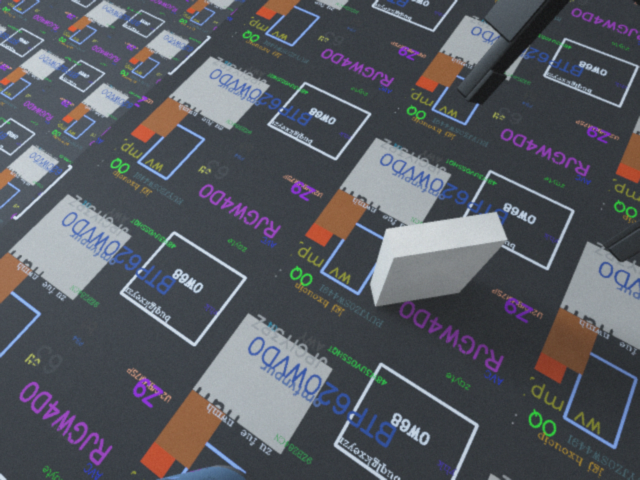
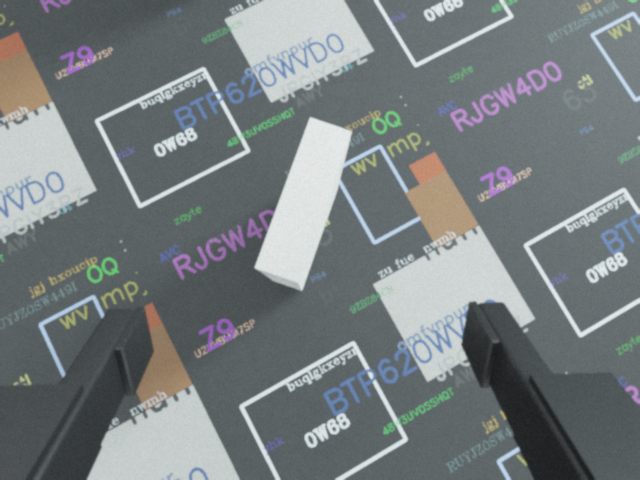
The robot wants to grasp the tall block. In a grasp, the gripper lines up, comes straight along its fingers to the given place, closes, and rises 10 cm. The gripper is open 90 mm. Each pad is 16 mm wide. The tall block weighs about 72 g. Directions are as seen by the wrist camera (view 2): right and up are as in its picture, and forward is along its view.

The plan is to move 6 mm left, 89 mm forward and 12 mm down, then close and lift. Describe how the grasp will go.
The fingers miss it, and close on air.

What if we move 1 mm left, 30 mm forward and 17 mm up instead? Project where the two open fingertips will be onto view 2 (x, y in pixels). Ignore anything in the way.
(178, 264) and (434, 261)

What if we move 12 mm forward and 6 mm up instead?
(165, 303) and (451, 298)

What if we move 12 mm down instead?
(150, 372) and (464, 366)

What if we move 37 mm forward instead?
(187, 308) and (432, 304)

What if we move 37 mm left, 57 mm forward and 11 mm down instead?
(112, 328) and (331, 324)

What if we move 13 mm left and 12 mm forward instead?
(123, 321) and (412, 316)

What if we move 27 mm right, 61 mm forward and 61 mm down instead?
(270, 446) and (483, 441)
